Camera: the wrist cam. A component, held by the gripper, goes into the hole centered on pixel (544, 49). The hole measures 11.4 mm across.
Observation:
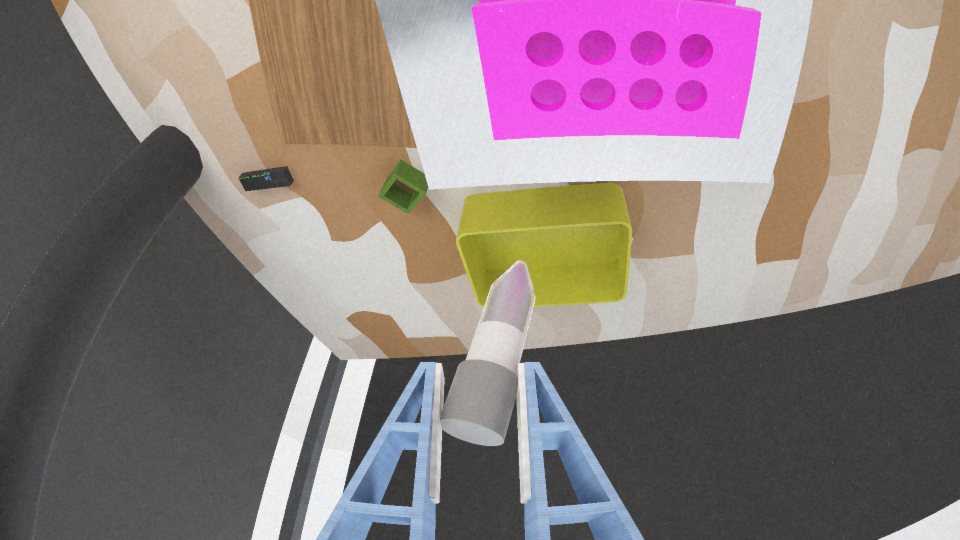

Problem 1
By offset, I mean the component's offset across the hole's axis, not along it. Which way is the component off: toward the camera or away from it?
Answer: Away from the camera, 34.3 mm.
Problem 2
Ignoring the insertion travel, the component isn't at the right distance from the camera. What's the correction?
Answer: Bring it closer to the camera.
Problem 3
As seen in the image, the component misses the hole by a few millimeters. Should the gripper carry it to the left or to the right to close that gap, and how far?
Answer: To the right, 6.4 mm
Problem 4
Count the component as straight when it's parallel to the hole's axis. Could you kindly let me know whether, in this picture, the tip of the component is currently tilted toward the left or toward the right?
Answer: The tip is tilted toward the right.
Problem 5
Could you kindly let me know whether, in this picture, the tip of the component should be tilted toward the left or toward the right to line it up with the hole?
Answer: The tip should be tilted toward the left.
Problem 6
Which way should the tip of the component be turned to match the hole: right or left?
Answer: Left
